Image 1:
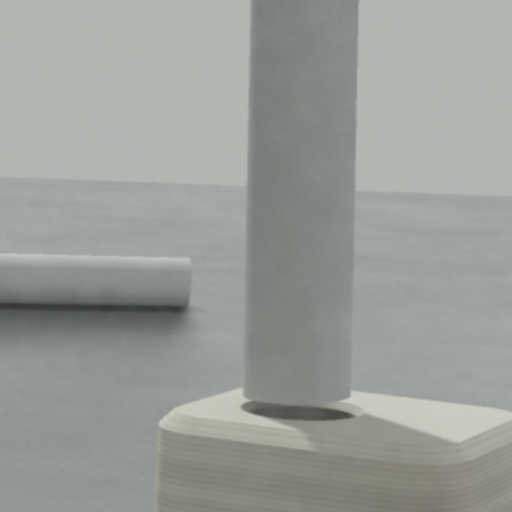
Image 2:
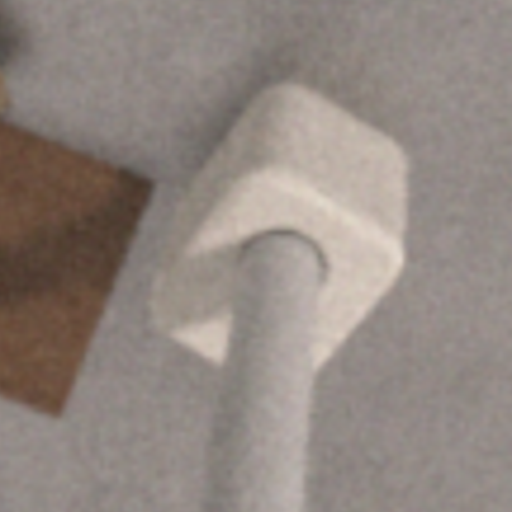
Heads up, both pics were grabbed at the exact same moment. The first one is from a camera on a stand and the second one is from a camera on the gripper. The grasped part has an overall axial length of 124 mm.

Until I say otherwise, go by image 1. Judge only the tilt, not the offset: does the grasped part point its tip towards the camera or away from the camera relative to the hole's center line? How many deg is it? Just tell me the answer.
towards, 1°
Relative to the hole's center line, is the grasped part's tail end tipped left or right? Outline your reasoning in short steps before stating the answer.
Tip at [296, 395]
30 mm back along its center line: [302, 116]
If it were straight, that would be at [313, 117]
The difference has a component of 10.6 px left
At about 9.36 px/mm, that's 10.6 / 9.36 = 1.1 mm
Its tail end leans asin(1.1 / 30) = 2° that way, so its tip points right
Answer: left
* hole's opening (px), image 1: [302, 408]
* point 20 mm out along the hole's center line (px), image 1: [313, 223]
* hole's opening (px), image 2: [282, 266]
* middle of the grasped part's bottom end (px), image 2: [281, 267]
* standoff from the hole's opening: 1.5 mm
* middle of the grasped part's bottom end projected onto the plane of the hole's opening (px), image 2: [282, 262]
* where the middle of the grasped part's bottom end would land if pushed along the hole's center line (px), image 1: [296, 409]
